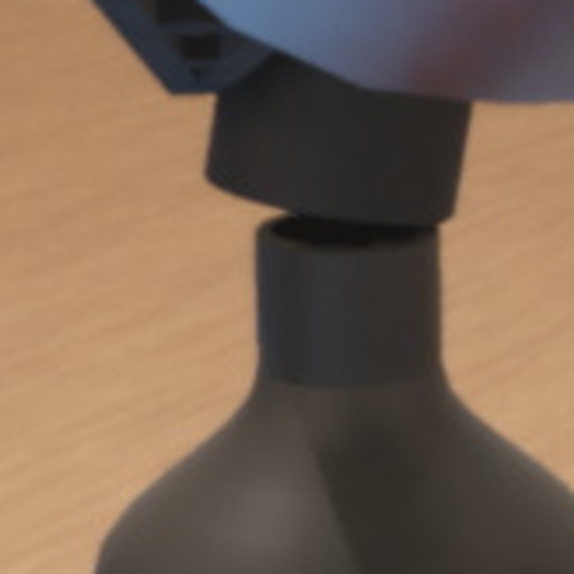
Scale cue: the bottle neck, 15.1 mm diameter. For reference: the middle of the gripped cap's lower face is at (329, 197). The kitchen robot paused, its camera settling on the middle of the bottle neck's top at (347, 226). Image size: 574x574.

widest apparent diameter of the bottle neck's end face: 188 px
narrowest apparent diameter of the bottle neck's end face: 44 px
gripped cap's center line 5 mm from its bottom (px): (338, 137)
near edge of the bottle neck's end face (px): (348, 249)
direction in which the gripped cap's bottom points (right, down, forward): [-0.18, 0.97, 0.17]
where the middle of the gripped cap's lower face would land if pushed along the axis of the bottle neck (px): (329, 221)
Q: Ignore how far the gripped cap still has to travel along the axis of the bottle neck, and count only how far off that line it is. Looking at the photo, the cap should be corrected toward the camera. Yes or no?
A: Yes
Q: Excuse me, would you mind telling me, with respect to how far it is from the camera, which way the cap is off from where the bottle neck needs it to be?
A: Too far from the camera
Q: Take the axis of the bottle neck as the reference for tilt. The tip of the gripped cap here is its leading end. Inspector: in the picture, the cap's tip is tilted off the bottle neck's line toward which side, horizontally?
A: Left
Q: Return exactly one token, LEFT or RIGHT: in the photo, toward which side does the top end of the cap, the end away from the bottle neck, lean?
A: RIGHT
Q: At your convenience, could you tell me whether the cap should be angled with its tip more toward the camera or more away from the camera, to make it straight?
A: Away
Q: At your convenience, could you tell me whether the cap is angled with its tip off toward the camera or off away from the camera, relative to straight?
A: Toward
